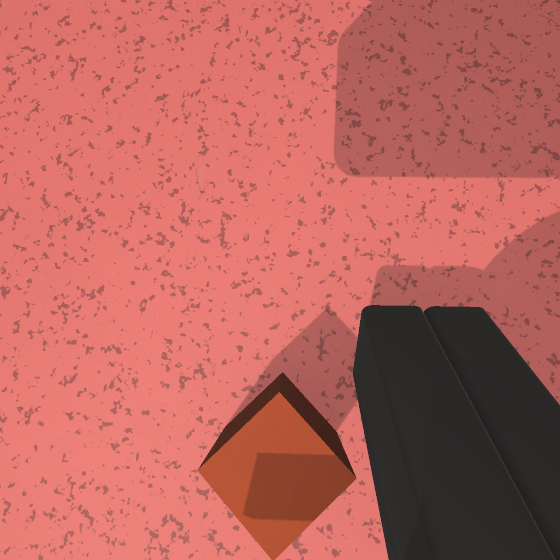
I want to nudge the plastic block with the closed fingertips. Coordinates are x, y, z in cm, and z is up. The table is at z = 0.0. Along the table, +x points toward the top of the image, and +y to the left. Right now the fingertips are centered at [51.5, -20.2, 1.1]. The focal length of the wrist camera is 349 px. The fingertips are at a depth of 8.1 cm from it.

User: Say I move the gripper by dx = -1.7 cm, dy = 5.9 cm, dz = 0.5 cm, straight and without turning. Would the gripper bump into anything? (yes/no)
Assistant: yes

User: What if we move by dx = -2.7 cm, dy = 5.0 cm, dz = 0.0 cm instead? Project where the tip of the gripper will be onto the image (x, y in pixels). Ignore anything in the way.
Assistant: [199, 463]
